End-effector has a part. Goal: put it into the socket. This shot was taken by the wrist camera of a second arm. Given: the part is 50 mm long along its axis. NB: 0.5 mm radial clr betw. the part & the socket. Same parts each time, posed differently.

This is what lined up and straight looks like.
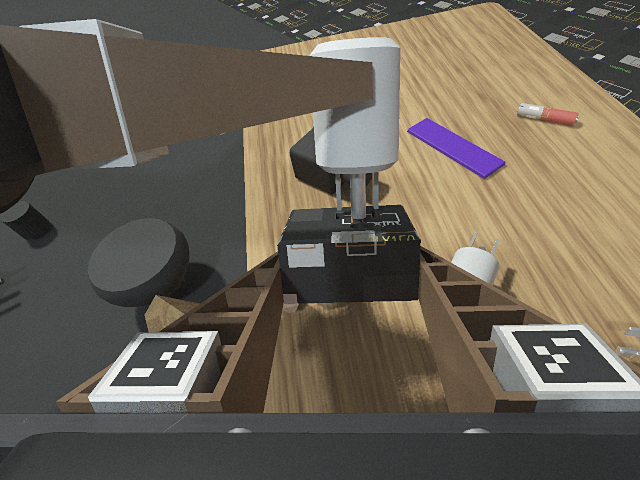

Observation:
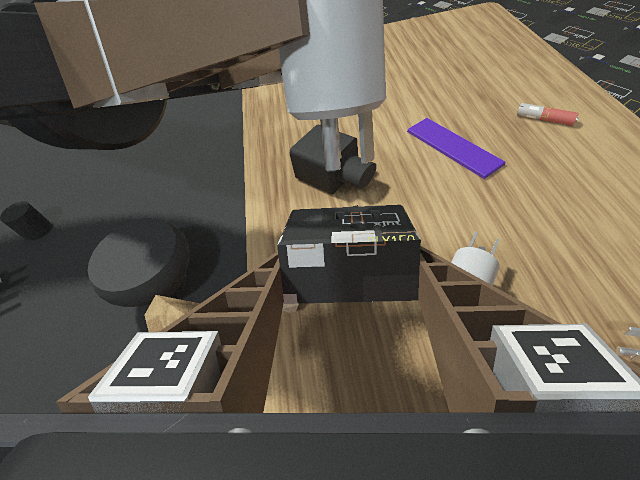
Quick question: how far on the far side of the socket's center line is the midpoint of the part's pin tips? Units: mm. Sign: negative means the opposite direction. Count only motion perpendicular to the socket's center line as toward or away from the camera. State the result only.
-0.8

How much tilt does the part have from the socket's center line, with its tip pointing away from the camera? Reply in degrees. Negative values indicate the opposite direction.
+3

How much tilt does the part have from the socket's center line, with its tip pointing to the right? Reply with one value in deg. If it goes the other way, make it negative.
+3

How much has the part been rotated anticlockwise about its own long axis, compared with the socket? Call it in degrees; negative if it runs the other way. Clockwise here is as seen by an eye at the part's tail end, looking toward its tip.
-31
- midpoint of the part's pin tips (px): (343, 165)

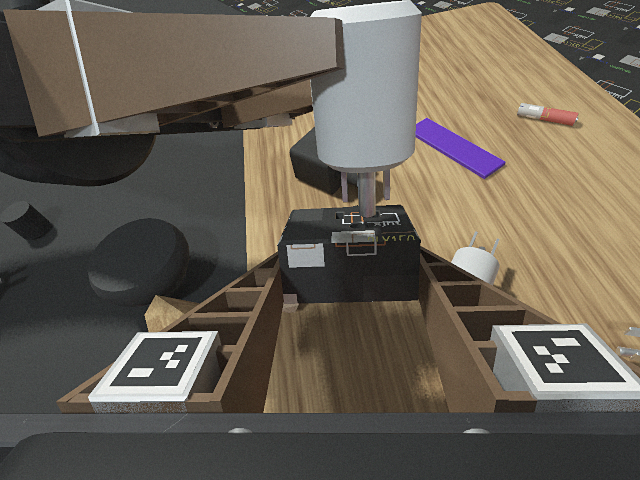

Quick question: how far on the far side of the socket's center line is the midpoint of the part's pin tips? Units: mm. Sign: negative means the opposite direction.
-12.2

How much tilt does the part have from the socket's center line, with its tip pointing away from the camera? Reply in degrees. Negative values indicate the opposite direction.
+11

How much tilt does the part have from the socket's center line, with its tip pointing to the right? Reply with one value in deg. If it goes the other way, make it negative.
+1

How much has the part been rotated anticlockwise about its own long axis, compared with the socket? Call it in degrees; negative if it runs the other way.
-1
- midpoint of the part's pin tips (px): (366, 205)

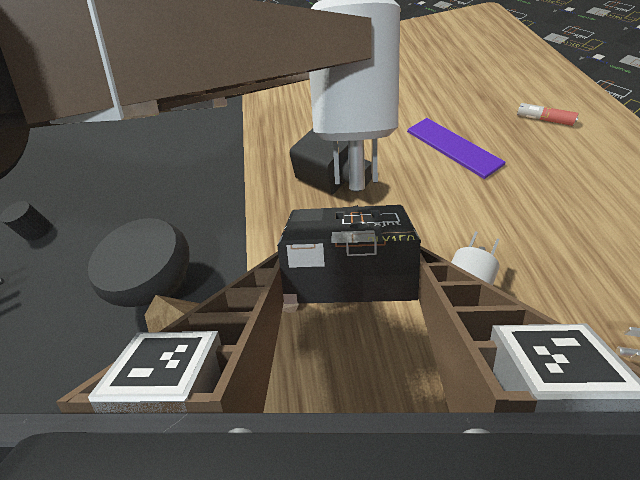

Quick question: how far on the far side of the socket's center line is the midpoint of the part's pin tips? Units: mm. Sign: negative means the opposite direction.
0.0

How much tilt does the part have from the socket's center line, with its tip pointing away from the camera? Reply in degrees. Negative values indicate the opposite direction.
0

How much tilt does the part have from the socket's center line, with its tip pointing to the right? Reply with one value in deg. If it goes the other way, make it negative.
0

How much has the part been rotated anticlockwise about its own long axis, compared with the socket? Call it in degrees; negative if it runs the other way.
0
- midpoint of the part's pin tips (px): (356, 185)

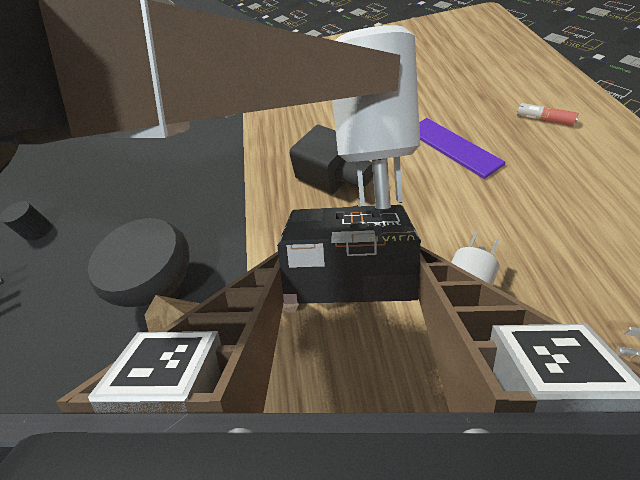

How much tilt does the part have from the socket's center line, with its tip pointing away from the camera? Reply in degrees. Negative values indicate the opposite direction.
-8

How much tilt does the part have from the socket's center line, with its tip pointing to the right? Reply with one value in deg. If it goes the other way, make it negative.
+4

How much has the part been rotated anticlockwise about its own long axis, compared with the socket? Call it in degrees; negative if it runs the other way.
-1
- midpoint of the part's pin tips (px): (382, 206)
